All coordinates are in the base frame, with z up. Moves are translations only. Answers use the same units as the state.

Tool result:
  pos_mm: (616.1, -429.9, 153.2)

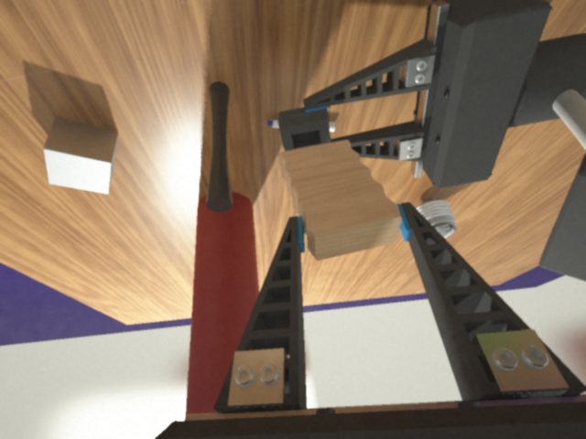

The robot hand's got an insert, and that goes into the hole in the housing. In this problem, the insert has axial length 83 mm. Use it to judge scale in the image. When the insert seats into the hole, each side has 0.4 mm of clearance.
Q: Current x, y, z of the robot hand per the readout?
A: (616.1, -429.9, 153.2)
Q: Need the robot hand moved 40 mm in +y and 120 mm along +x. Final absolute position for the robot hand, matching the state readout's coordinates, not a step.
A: (736.1, -389.9, 153.2)
